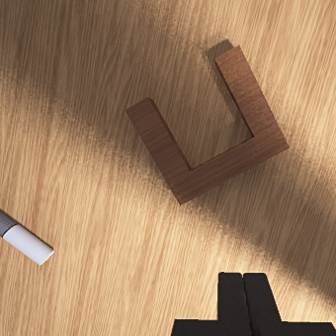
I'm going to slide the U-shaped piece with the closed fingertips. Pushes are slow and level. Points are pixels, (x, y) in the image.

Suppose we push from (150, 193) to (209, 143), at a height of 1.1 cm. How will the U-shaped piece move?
It slides along with almost no turn.
